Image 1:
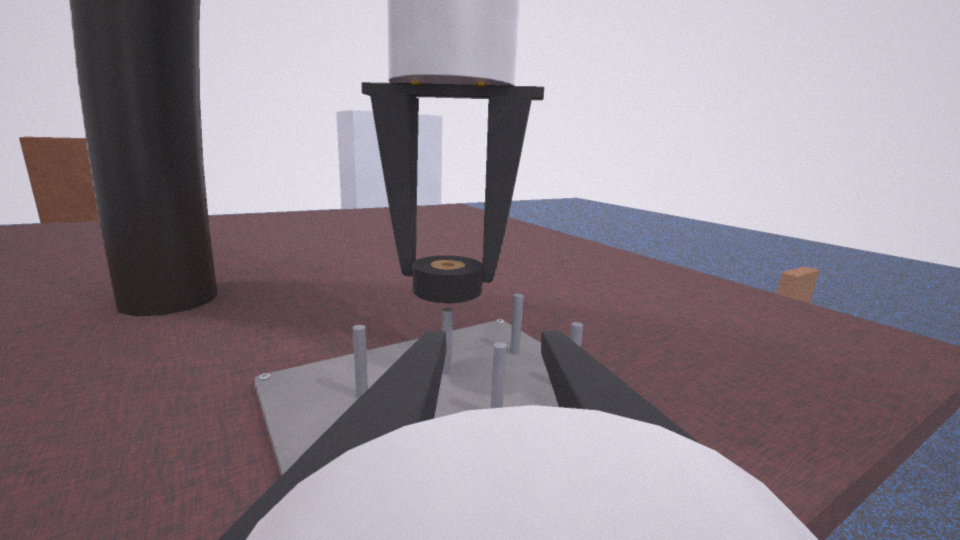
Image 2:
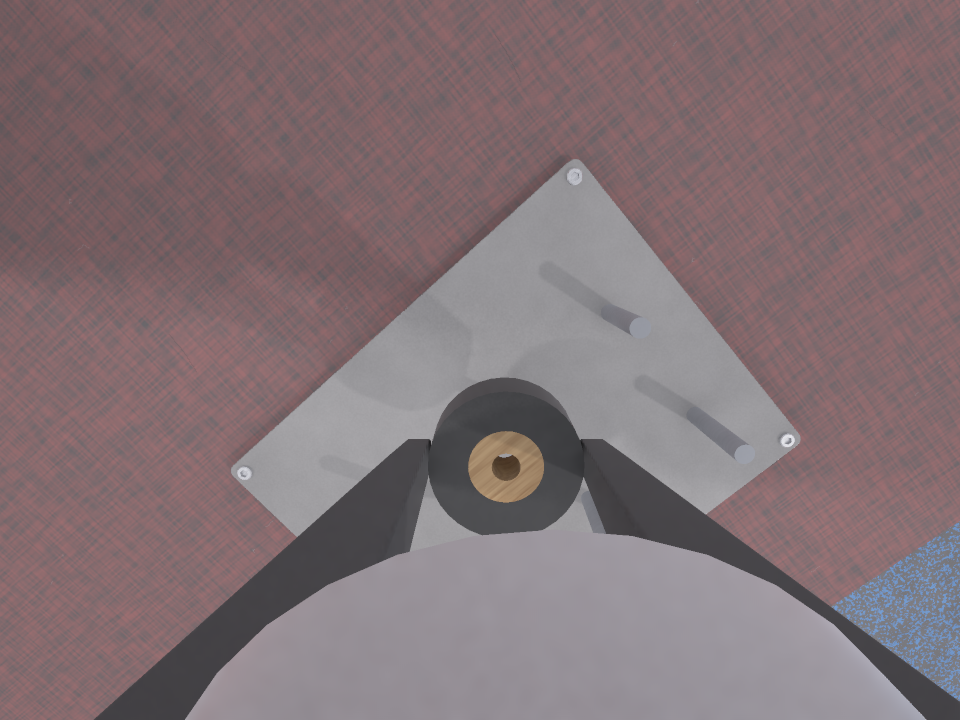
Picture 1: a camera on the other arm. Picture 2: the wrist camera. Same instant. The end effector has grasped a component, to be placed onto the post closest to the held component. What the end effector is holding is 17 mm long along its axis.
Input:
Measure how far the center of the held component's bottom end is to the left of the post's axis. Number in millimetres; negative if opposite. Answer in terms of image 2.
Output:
0.6

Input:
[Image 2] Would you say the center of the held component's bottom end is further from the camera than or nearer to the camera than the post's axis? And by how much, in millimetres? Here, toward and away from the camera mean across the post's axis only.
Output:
2.3 mm nearer
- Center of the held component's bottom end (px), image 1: [447, 291]
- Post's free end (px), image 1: [447, 309]
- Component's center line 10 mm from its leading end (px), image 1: [447, 275]
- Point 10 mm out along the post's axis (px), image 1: [447, 293]
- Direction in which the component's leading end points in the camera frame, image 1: [-0.04, 0.96, 0.29]
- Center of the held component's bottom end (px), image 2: [504, 445]
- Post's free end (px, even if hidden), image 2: [505, 439]
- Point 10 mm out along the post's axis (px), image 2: [506, 451]
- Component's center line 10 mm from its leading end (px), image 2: [505, 457]
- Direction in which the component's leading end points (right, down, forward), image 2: [0.00, -0.21, 0.98]
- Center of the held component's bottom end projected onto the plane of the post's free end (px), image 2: [503, 433]
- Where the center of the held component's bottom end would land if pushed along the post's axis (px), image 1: [447, 308]
